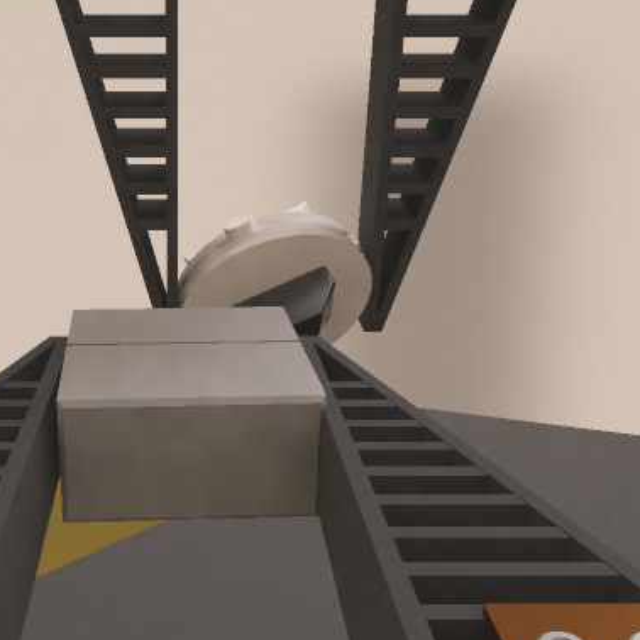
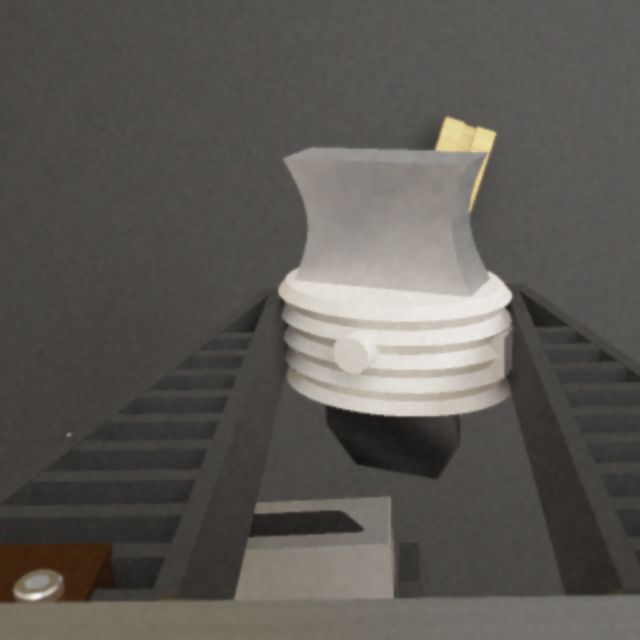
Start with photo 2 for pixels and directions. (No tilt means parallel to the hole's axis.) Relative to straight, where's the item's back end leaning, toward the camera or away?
It's leaning toward the camera.
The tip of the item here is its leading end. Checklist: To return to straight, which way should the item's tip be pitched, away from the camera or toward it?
The tip should be pitched 4° toward the camera.
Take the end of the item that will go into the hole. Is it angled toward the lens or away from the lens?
Away from the lens
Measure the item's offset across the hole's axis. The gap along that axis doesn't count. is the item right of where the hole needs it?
yes
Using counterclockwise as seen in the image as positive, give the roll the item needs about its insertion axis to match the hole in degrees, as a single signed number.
25
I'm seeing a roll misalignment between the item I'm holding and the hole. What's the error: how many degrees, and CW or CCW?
25° CW
